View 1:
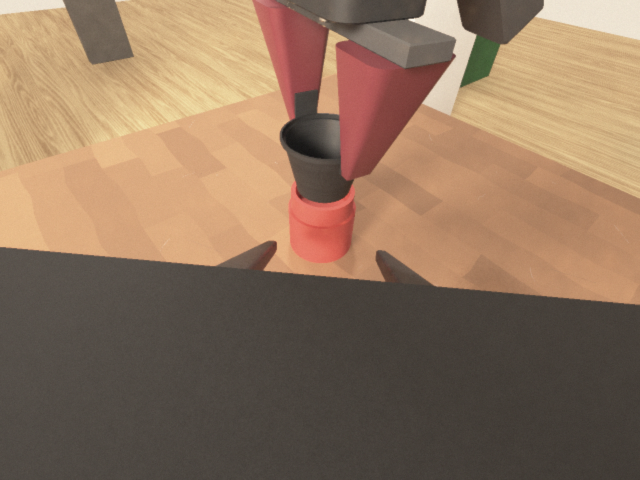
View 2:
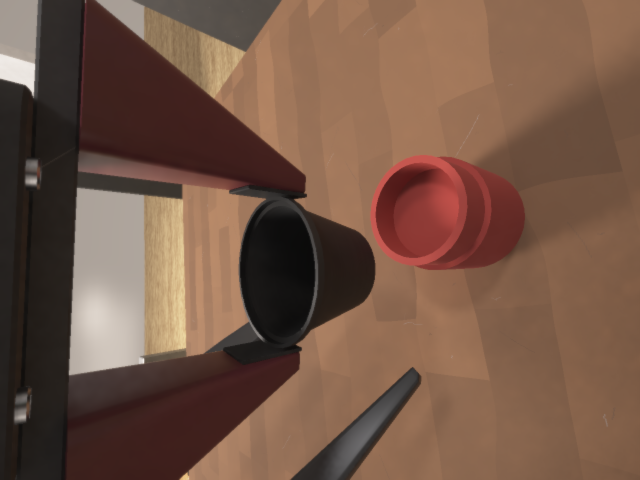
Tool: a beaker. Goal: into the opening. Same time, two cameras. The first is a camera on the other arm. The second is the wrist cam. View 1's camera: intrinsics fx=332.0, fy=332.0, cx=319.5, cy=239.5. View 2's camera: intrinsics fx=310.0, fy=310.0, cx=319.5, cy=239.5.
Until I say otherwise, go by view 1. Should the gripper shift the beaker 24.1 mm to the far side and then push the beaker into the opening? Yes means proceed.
Yes. It's already straight, so go ahead.
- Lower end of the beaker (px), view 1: [323, 186]
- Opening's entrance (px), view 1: [322, 189]
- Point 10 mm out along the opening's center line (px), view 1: [323, 176]
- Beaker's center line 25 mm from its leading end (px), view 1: [325, 142]
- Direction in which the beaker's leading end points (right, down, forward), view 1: [-0.04, 0.69, 0.72]
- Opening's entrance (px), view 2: [412, 210]
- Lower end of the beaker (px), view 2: [344, 267]
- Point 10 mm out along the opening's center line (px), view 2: [395, 207]
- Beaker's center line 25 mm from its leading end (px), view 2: [283, 270]
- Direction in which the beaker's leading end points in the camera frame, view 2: [0.77, 0.03, 0.64]
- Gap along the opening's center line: 20.8 mm
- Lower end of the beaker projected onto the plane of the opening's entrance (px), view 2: [383, 266]
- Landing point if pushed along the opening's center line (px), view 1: [322, 216]
